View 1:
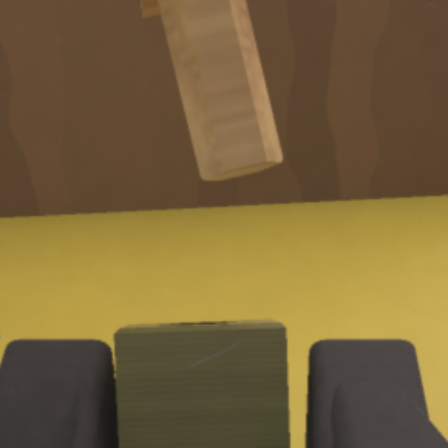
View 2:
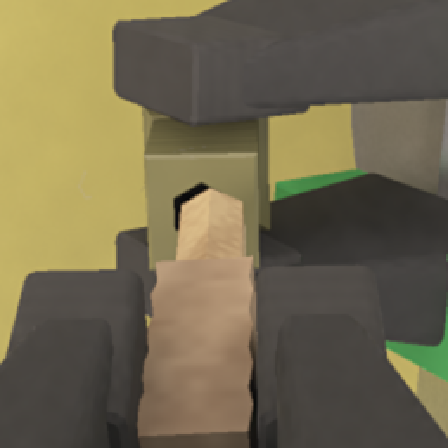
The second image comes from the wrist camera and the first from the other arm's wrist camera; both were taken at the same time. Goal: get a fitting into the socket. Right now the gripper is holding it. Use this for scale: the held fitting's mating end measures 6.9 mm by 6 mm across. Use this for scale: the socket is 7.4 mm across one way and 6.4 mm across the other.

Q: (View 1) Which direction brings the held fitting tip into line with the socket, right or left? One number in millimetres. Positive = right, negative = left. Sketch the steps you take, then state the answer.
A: Tip at (242, 171), socket at (200, 323)
Gap along the axis ≈ 12.2 mm
Pushed straight in, it lands at (248, 322)
Its miss has a component of 47.6 px right
Scale that way ≈ 12.06 px/mm
Offset = 47.6 / 12.06 = 3.9 mm
So: -3.9

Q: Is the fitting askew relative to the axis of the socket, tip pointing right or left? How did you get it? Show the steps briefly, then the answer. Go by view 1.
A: Tip at (242, 171)
10 mm back along its center line: (213, 47)
If it were straight, that would be at (238, 44)
The difference has a component of 25.1 px left
At about 12.49 px/mm, that's 25.1 / 12.49 = 2.0 mm
Its back end leans asin(2.0 / 10) = 12° that way, so its tip points right
So: right

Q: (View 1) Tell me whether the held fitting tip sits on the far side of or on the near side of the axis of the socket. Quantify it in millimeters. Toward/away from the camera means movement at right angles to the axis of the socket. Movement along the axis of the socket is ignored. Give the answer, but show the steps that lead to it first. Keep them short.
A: View 1: tip at (242, 171), socket at (200, 323)
View 2: tip at (213, 217), socket at (202, 213)
Let g be the gap along the axis, d the offset away from view 1's camera, and s the offset to the right in view 1
s ≈ 3.9 mm
In view 1 it looks 12.2 mm out along the axis: 1.0 g + 0.03 d = 12.2
In view 2 it looks 1.2 mm across the axis (right is positive): -0.99 d - 0.12 s = 1.2
Solving: g = 12.3 mm, d = -1.7 mm
So: near side, 1.7 mm

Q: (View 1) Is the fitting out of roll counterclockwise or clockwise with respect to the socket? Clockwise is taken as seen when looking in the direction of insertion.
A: counterclockwise

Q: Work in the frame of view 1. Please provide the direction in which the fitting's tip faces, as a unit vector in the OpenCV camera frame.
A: [0.24, 0.97, 0.09]

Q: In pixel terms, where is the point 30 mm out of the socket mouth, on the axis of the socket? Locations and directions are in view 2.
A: (189, 330)

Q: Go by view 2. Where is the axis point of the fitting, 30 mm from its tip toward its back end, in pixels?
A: (202, 419)

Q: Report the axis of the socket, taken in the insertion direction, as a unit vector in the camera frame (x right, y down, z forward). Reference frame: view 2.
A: [0.01, -0.42, 0.91]

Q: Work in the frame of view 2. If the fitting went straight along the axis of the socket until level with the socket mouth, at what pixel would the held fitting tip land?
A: (216, 179)
